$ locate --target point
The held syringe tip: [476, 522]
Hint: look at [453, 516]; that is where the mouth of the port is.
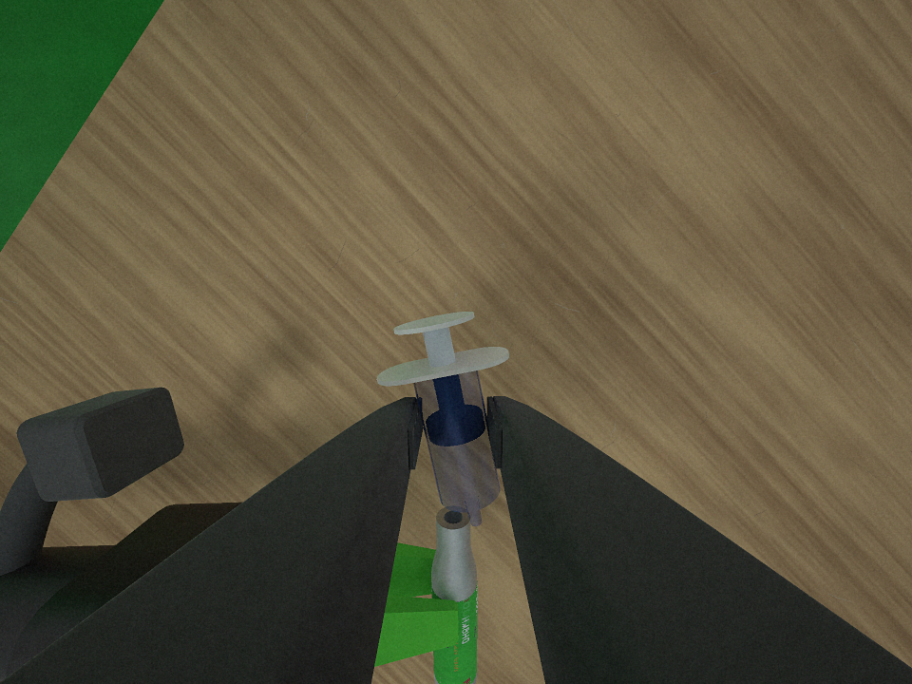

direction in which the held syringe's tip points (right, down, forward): [0.19, 0.96, 0.18]
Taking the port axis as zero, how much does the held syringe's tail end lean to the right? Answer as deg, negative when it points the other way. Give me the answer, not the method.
-11
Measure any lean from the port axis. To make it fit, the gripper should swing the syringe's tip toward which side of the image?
Left
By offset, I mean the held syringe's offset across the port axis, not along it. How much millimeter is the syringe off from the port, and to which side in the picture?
8.8 mm to the right
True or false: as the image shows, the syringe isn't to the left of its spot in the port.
True
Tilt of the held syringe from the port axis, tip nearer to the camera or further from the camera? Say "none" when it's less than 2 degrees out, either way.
none
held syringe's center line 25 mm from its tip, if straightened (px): [476, 461]
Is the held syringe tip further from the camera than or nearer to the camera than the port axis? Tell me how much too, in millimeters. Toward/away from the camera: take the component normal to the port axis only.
3.6 mm nearer
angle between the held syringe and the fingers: 91 degrees
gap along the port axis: 0.5 mm
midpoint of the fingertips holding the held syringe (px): [454, 412]
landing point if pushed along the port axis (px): [476, 523]
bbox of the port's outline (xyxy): [443, 510, 462, 523]
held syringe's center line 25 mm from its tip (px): [463, 462]
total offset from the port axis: 9.5 mm
